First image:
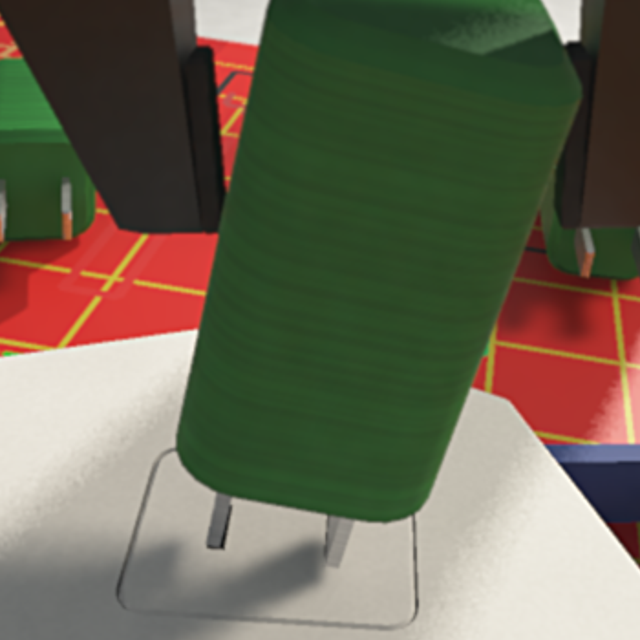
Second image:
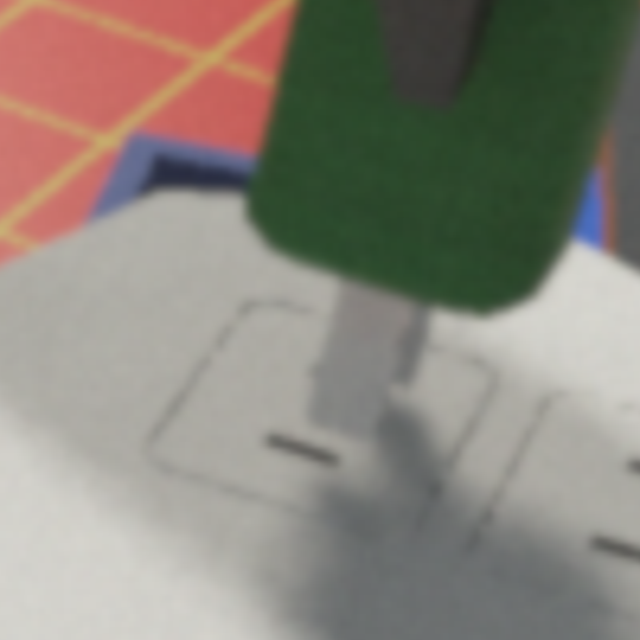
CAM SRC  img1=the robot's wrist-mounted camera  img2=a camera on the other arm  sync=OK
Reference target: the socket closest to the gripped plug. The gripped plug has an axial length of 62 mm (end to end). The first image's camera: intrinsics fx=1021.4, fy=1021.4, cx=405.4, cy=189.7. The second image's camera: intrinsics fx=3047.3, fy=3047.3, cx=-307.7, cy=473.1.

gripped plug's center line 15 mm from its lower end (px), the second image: (400, 255)
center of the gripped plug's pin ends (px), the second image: (359, 404)
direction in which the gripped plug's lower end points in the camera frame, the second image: [-0.13, 0.86, 0.50]
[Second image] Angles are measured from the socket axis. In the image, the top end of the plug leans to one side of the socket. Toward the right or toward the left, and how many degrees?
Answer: Toward the right, 4°
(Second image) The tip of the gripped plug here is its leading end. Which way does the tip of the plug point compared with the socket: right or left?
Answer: Left
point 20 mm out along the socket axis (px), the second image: (360, 225)
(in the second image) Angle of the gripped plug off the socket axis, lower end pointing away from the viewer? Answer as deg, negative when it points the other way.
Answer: -8
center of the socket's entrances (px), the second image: (324, 413)
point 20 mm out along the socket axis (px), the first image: (288, 384)
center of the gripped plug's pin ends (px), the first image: (274, 535)
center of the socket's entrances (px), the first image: (277, 530)
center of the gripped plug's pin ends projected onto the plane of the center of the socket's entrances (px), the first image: (273, 550)
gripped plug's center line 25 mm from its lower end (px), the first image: (327, 355)
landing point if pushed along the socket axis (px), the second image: (355, 423)
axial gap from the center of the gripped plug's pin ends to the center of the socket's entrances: 2.1 mm
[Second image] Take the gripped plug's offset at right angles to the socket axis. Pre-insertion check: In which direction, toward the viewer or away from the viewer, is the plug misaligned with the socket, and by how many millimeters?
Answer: Toward the viewer, 0.7 mm
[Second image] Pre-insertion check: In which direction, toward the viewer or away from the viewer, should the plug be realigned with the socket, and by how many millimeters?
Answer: Away from the viewer, 0.7 mm
